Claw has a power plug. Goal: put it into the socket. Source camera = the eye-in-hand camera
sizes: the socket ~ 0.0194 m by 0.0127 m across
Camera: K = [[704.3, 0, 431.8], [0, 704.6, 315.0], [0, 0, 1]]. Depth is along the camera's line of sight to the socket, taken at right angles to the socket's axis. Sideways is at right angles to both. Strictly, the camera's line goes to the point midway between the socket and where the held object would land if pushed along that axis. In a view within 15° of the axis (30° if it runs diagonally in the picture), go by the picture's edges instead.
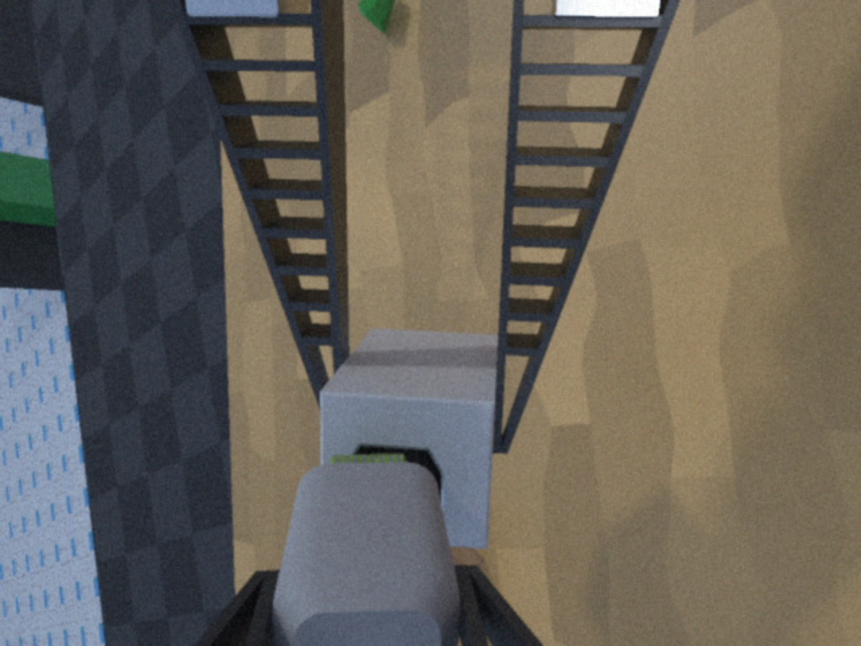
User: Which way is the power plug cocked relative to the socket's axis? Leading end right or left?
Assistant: Left
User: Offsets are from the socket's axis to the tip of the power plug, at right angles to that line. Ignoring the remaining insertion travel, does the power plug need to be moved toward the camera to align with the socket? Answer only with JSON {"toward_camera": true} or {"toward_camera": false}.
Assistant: {"toward_camera": true}
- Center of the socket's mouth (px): [393, 477]
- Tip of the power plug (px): [368, 483]
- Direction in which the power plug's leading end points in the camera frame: [-0.09, -0.22, 0.97]
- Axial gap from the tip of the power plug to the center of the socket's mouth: 3 mm
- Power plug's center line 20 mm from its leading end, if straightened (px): [345, 536]
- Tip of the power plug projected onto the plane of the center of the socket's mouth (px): [371, 476]
